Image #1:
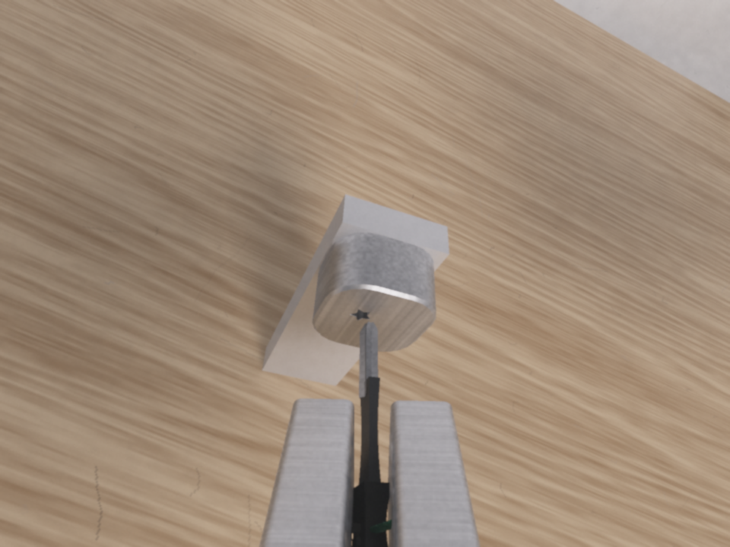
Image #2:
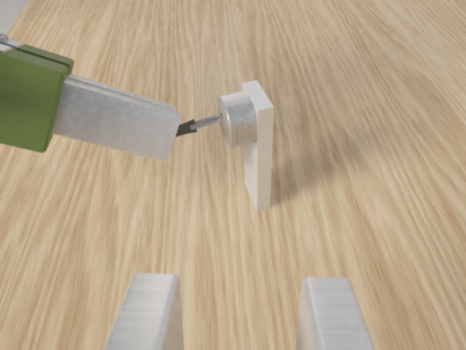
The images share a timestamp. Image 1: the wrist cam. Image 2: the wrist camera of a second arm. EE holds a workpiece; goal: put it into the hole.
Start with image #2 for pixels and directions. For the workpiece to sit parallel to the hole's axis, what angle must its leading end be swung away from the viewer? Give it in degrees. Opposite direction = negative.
-1

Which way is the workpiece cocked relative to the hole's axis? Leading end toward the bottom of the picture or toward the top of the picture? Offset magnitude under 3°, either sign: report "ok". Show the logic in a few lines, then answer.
Leading end at (219, 117)
20 mm back along its center line: (182, 129)
If it were straight, that would be at (181, 126)
The difference has a component of 3.6 px toward the bottom of the picture
At about 2.0 px/mm, that's 3.6 / 2.0 = 1.8 mm
Its rear end leans asin(1.8 / 20) = 5° that way, so its leading end points toward the top of the picture
So: up

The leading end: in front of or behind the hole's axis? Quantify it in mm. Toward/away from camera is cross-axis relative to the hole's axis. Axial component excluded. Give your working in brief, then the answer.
Image #2: leading end at (219, 117), hole at (221, 115)
Image #1: leading end at (369, 323), hole at (361, 315)
Let g be the gap along the axis, d the offset away from image #2's camera, and s the offset downward in image #2
s ≈ 1.1 mm
In image #2 it looks 1.3 mm out along the axis: 0.98 g + 0.18 d = 1.3
In image #1 it looks 1.9 mm across the axis (right is positive): -0.95 d + 0.31 s = 1.9
Solving: g = 1.6 mm, d = -1.6 mm
So: 1.6 mm in front
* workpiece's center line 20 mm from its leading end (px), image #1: (369, 418)
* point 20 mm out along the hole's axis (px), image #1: (356, 405)
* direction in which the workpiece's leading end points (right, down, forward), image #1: [0.01, -0.85, 0.53]
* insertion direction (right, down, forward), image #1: [0.04, -0.80, 0.60]
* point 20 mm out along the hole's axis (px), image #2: (183, 123)
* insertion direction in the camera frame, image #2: [0.96, -0.23, 0.18]
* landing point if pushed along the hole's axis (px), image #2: (222, 117)
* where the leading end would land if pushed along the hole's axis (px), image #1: (370, 317)

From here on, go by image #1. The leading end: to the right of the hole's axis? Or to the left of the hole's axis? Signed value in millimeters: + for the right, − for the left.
1.9
